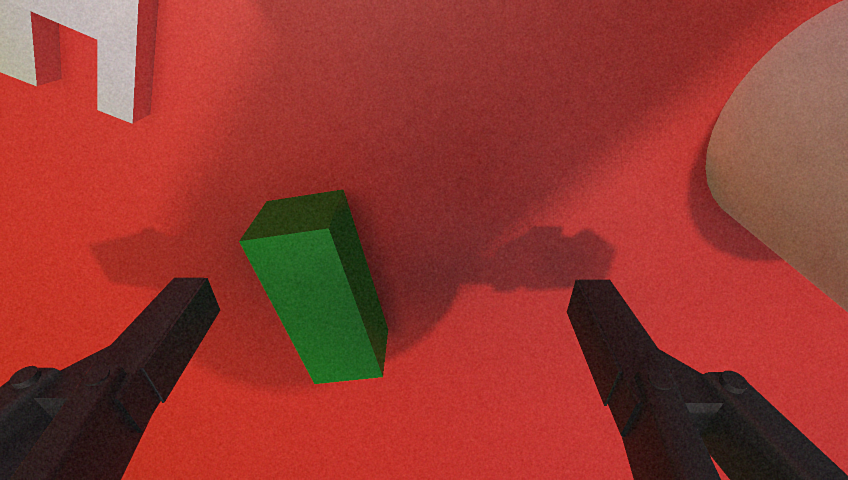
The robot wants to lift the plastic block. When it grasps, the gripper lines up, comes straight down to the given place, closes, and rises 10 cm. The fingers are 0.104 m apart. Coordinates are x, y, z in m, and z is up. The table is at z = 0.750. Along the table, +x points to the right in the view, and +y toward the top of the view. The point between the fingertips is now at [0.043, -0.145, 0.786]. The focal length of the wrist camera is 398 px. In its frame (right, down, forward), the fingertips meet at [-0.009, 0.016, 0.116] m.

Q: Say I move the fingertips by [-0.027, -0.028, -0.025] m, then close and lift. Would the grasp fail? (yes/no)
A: no

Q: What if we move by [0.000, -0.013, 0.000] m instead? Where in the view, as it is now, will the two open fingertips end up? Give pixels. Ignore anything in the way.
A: [226, 326] and [561, 328]

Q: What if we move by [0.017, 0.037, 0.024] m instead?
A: [191, 236] and [742, 238]

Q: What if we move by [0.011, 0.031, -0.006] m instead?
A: [230, 188] and [629, 189]

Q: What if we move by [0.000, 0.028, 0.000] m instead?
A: [180, 210] and [594, 211]

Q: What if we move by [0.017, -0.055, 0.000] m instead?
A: [304, 405] and [585, 407]

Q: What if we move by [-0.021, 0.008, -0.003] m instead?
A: [137, 263] and [498, 265]
